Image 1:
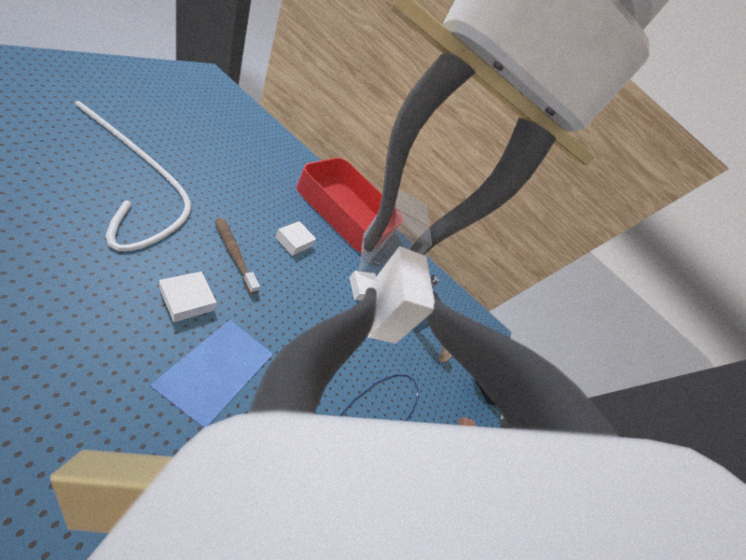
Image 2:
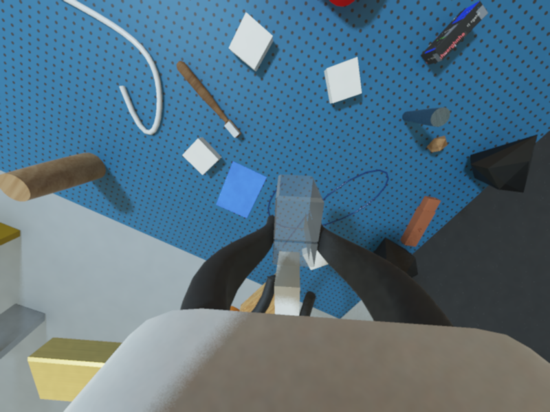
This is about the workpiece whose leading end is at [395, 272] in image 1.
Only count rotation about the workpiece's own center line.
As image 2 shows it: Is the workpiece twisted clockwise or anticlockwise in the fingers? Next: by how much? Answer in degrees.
Anticlockwise, 25°
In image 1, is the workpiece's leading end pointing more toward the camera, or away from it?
Away
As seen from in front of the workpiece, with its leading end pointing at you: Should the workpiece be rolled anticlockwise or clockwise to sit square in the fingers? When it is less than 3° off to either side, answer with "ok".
Clockwise
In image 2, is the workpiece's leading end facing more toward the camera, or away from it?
Toward
